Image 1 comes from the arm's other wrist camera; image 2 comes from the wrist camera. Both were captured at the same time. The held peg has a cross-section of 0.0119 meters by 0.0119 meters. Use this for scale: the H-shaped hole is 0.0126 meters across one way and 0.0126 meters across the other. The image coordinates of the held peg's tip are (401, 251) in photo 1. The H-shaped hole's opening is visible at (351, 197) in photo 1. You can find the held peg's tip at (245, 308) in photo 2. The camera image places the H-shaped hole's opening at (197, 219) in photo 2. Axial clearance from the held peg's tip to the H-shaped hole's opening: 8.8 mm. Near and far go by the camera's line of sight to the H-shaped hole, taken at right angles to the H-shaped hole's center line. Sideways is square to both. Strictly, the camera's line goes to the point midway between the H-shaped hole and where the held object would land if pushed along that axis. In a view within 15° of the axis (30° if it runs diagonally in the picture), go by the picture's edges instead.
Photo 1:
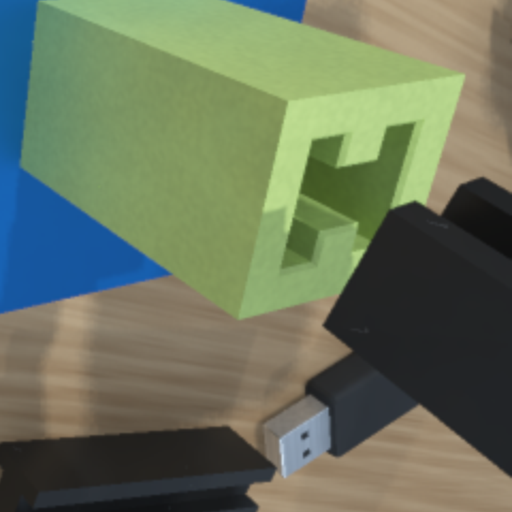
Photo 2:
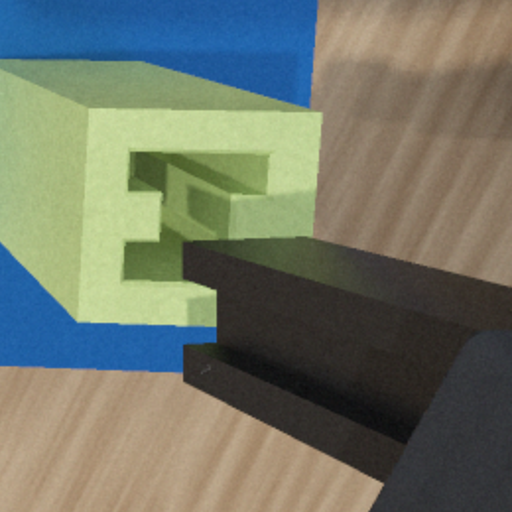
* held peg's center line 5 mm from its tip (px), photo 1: (462, 293)
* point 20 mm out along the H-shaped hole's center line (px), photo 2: (343, 303)
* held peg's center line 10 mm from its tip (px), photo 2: (352, 347)
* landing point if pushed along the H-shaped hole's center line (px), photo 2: (191, 271)
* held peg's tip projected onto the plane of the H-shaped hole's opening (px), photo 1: (309, 204)
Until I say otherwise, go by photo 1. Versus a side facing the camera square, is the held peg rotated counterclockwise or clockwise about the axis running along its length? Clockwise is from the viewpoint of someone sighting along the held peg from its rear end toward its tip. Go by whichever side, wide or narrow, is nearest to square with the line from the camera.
counterclockwise
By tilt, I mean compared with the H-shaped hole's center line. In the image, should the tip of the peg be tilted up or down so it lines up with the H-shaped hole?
down
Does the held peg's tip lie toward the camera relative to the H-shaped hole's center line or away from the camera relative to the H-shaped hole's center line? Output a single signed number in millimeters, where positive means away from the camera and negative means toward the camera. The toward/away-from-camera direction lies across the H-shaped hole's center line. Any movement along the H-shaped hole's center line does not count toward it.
-4.6
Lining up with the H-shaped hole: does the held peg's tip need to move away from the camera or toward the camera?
away
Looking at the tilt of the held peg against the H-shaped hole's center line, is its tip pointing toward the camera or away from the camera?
toward
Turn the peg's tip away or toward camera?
away
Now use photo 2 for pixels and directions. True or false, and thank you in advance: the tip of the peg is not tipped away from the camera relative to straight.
True
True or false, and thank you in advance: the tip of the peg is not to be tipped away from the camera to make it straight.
False
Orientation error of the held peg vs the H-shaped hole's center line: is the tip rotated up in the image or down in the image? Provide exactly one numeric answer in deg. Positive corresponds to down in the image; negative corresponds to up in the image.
12
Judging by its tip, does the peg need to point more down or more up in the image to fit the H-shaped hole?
up
